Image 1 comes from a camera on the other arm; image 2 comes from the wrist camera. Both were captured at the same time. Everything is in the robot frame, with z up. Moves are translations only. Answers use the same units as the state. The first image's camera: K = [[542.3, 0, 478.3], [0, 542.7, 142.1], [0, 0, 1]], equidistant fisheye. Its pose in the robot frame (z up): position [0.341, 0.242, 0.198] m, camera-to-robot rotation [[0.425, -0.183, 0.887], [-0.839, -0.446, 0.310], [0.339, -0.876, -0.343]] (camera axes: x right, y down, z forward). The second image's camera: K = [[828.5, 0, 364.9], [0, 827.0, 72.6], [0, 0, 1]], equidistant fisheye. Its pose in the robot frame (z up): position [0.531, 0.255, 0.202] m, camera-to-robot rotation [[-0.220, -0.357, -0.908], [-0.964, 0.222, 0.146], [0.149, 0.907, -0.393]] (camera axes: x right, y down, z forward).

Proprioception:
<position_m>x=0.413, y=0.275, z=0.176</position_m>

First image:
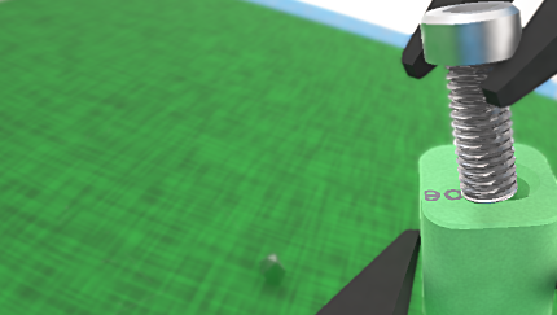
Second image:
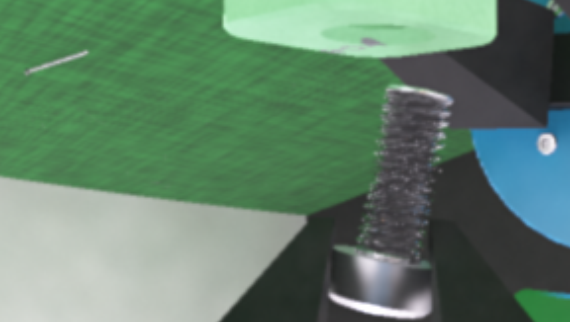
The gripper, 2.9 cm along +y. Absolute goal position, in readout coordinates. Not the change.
x=0.413, y=0.304, z=0.176
